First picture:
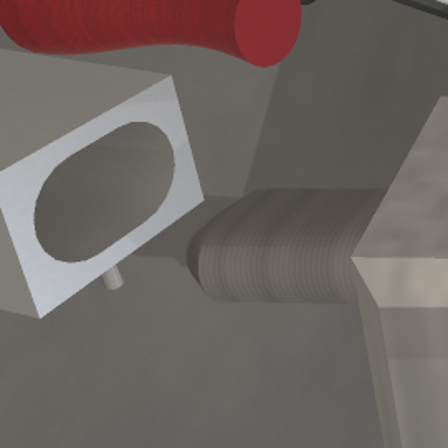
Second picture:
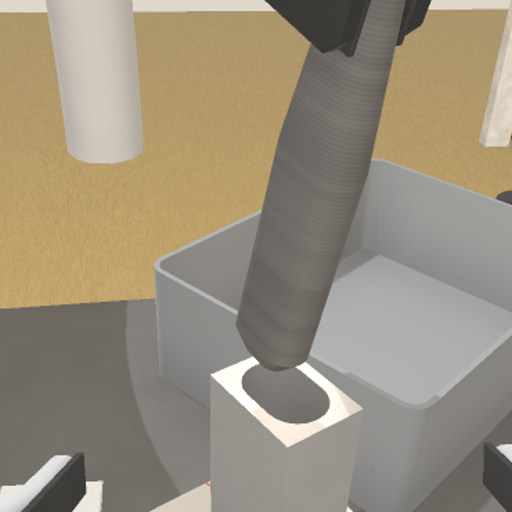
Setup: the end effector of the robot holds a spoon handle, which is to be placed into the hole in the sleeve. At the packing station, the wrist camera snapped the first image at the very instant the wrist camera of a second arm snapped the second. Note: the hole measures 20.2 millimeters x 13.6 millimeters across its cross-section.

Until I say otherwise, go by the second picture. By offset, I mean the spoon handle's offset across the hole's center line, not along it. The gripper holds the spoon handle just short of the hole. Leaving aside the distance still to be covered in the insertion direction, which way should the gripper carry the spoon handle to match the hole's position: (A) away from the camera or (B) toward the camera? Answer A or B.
A
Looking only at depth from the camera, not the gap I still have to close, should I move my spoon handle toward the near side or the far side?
Toward the far side.
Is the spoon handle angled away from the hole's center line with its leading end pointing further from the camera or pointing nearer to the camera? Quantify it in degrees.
further, 2.8 degrees
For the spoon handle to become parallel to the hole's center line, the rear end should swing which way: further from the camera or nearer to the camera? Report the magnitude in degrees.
further, 2.8 degrees
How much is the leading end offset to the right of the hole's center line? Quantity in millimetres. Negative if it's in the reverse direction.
-4
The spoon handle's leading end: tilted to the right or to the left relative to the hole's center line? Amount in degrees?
left, 9.6 degrees
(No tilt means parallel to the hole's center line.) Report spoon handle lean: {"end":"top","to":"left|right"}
{"end":"top","to":"right"}
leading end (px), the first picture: [212, 243]
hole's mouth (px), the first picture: [109, 190]
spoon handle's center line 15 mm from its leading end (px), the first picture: [325, 244]
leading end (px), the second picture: [267, 354]
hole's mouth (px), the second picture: [285, 391]
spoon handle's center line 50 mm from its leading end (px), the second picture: [340, 89]
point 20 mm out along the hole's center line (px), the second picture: [291, 307]
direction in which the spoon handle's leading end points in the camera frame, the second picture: [-0.20, 0.73, 0.65]
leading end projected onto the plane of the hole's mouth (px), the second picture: [264, 405]
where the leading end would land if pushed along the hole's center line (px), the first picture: [129, 226]
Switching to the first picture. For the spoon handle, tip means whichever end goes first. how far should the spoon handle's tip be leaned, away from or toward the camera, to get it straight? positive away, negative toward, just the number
+2.5°
